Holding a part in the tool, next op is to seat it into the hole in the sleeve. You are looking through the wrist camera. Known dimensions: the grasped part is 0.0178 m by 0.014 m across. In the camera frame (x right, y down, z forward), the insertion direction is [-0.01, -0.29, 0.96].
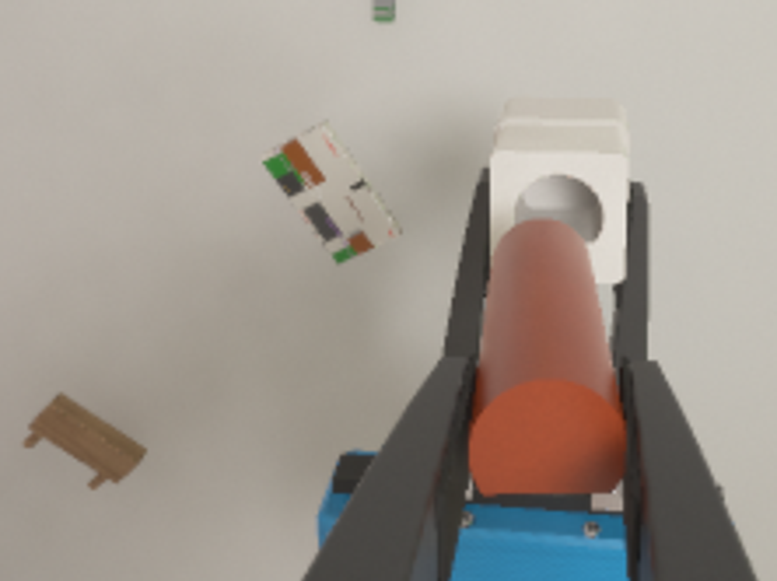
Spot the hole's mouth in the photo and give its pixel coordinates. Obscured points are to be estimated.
(558, 218)

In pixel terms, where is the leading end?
(541, 266)

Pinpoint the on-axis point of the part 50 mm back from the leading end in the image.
(546, 388)

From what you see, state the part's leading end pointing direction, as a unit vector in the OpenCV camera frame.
[-0.06, -0.25, 0.97]

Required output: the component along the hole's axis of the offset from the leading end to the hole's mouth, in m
0.0234 m

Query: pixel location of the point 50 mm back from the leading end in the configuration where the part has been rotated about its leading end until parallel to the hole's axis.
(525, 401)

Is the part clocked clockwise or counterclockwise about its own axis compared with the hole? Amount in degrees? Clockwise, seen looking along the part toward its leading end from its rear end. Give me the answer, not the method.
0°

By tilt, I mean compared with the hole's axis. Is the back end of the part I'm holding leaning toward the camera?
Yes.

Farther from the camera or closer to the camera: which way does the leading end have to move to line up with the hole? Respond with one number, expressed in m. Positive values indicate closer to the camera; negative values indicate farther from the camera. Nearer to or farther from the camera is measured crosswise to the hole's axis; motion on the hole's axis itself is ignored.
0.0018

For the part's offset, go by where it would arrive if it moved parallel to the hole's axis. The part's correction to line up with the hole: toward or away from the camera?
Toward

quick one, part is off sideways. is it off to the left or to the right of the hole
to the left

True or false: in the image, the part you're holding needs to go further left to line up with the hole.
False

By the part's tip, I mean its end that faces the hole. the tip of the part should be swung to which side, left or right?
right

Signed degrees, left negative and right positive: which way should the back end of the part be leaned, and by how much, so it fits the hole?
-3°
